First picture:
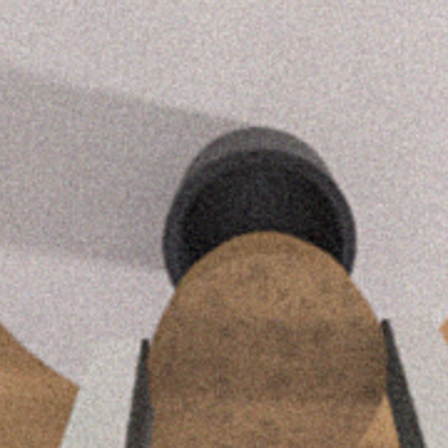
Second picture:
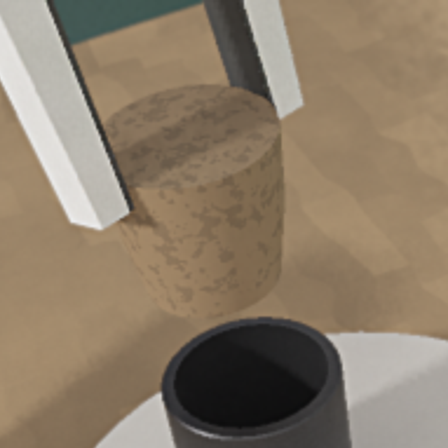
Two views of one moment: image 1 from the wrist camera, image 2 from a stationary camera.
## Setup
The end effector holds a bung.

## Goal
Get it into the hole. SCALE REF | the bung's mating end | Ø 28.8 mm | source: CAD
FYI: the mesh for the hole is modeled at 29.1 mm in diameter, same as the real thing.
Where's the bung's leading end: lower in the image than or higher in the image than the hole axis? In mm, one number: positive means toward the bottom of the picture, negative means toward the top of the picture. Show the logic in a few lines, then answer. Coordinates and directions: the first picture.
Leading end at (264,308), hole at (260,245)
Gap along the axis ≈ 20.1 mm
Pushed straight in, it lands at (262,275)
Its miss has a component of 29.7 px toward the bottom of the picture
Scale that way ≈ 5.56 px/mm
Offset = 29.7 / 5.56 = 5.3 mm
Final answer: 5.3
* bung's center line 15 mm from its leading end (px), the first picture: (267,339)
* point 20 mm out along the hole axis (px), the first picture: (262,274)
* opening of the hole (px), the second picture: (250,374)
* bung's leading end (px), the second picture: (213,274)
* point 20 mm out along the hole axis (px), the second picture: (234,286)
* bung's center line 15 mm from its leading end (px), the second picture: (198,200)
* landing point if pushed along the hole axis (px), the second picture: (231,362)
